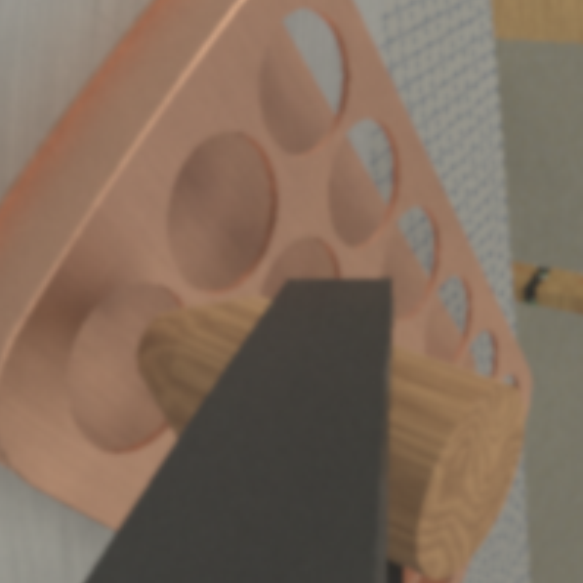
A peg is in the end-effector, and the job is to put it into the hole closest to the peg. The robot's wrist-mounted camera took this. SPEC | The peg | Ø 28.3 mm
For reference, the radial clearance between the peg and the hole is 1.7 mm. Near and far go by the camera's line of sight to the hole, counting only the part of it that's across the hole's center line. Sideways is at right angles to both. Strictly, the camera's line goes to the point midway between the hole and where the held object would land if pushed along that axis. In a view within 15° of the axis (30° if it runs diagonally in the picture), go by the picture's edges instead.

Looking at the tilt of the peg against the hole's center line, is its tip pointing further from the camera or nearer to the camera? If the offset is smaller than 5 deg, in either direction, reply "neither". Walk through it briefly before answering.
If it were straight, the peg would be seen about 47° from end-on
It's seen about 46° from end-on
Its back end leans 47 - 46 = 1° nearer to the camera, so its tip points further from the camera
Answer: neither
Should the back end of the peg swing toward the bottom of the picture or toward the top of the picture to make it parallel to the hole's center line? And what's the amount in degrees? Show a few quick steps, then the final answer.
Tip at (168, 348)
50 mm back along its center line: (407, 455)
If it were straight, that would be at (419, 428)
The difference has a component of 29.9 px toward the bottom of the picture
At about 7.08 px/mm, that's 29.9 / 7.08 = 4.2 mm
Its back end leans asin(4.2 / 50) = 5° that way, so its tip points toward the top of the picture
Answer: up, 5 deg
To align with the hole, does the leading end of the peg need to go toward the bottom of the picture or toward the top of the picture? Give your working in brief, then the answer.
Tip at (168, 348), hole at (136, 369)
Gap along the axis ≈ 6.8 mm
Pushed straight in, it lands at (142, 339)
Its miss has a component of 30.1 px toward the top of the picture
Scale that way ≈ 5.55 px/mm
Offset = 30.1 / 5.55 = 5.4 mm
Answer: down
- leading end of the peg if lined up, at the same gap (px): (161, 379)
